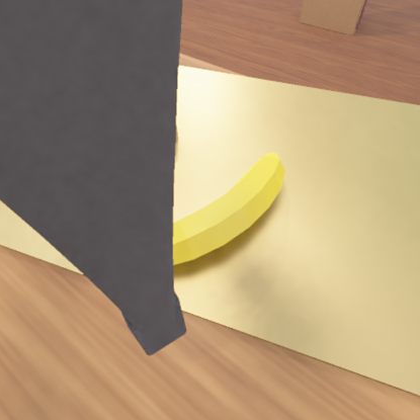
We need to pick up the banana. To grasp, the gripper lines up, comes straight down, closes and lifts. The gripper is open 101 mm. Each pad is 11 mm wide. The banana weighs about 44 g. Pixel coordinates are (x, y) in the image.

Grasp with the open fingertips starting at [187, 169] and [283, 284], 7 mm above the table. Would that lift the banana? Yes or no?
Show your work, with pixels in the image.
Way in: clear.
The fingers overlap it by 16 mm from their tips.
Width at the pads: 28 mm
Once gripped, the pads press on it about 10° from head-on.
Weight: about 44 g
Center of mass: [226, 210], 5 mm horizontally from the middle of where it's gripped
The pads can hold that.
Answer: Yes
